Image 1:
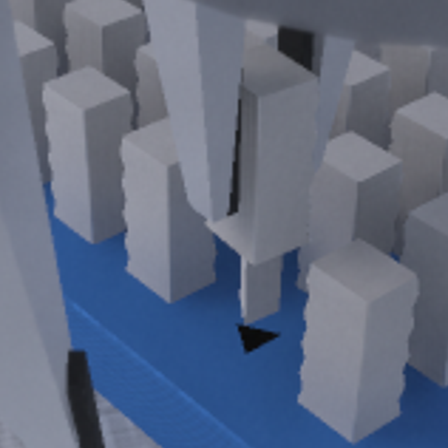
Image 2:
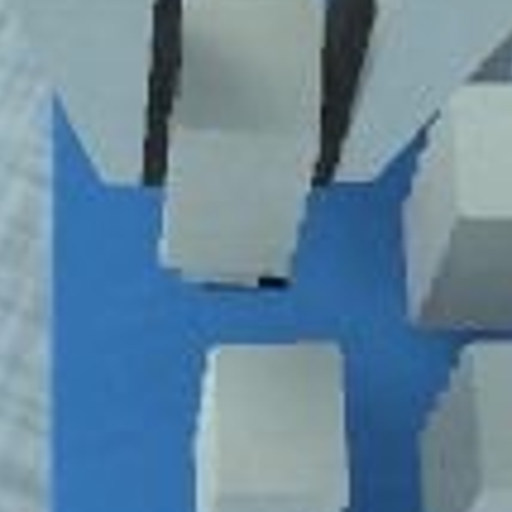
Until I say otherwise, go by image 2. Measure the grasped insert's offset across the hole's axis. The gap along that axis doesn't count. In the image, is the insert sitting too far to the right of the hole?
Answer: No
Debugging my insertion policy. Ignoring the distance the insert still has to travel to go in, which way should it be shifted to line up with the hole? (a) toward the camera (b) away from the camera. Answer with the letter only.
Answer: b
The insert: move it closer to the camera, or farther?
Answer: Farther
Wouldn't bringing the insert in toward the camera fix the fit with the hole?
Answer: No
